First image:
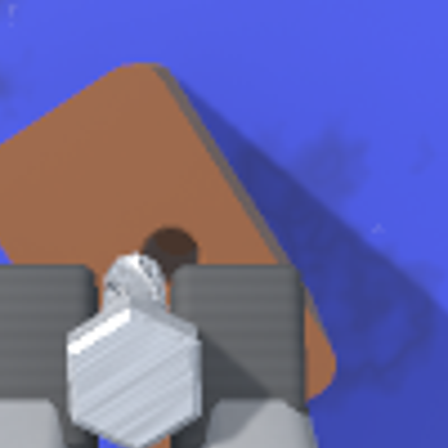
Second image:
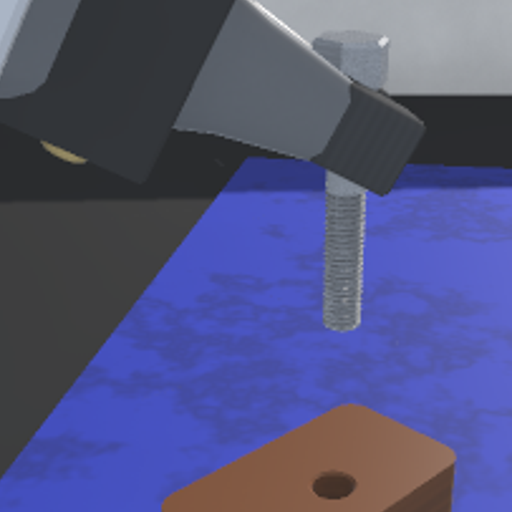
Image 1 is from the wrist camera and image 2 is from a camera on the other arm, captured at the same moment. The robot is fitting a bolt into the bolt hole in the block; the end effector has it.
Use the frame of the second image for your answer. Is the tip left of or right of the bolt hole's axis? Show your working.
Tip at (341, 323), bolt hole at (332, 484)
Gap along the axis ≈ 28.1 mm
Pushed straight in, it lands at (338, 473)
Its miss has a component of 5.7 px right
Scale that way ≈ 5.99 px/mm
Offset = 5.7 / 5.99 = 1.0 mm
=> Right

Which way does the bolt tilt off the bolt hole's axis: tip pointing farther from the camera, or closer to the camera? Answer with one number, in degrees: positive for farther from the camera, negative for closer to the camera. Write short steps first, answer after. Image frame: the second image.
If it were straight, the bolt would be seen about 65° from end-on
It's seen about 62° from end-on
Its rear end leans 65 - 62 = 3° closer to the camera, so its tip points farther from the camera
=> 3

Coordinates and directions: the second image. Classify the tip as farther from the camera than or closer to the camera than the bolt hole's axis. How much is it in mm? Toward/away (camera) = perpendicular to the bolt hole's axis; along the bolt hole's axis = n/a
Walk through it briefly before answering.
Tip at (341, 323), bolt hole at (332, 484)
Gap along the axis ≈ 28.1 mm
Pushed straight in, it lands at (338, 473)
Its miss has a component of 11.1 px farther from the camera
Scale that way ≈ 3.51 px/mm
Offset = 11.1 / 3.51 = 3.2 mm
=> 3.2 mm farther

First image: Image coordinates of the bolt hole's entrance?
(171, 258)

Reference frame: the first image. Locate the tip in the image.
(134, 282)

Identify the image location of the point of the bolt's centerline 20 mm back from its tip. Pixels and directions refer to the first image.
(134, 320)

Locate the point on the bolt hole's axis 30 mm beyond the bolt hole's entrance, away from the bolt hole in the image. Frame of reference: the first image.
(161, 302)

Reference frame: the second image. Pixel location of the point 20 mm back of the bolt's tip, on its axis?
(345, 201)

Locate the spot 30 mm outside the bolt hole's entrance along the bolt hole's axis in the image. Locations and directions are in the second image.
(335, 320)

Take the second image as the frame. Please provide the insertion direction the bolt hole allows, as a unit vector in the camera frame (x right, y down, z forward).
[-0.02, 0.91, 0.42]

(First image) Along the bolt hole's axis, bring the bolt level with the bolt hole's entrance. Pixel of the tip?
(148, 244)
